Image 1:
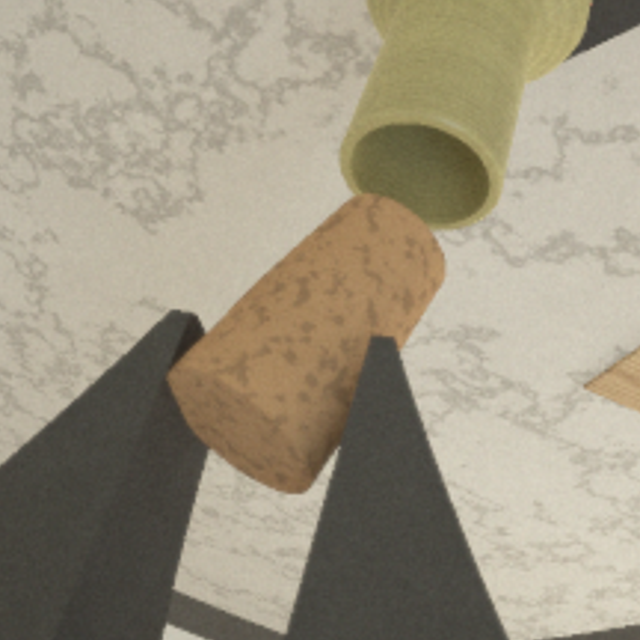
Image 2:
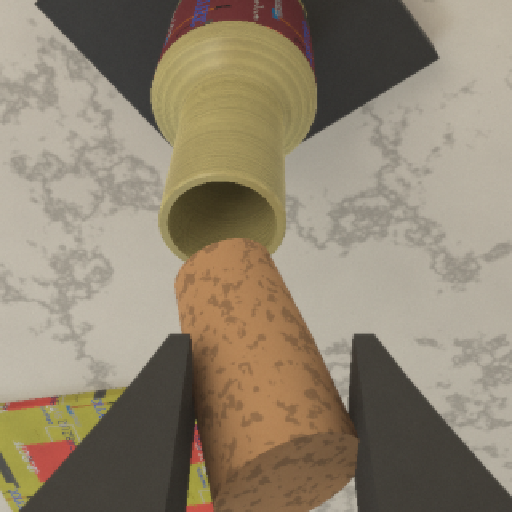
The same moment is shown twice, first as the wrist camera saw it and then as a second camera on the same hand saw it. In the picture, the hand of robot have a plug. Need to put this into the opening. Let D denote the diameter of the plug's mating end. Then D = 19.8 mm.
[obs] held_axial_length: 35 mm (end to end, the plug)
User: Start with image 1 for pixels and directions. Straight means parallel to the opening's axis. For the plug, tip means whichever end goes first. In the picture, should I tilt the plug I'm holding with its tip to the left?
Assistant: Yes
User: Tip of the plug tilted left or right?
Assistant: Right
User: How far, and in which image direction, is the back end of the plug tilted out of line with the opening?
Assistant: 19° to the left
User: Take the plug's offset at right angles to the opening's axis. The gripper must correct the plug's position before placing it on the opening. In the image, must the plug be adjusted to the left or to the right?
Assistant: To the right
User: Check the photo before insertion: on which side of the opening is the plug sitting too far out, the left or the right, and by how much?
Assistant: The left, 1.0 mm
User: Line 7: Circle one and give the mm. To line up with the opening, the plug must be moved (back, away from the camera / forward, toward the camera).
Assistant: Forward, toward the camera, 0.7 mm
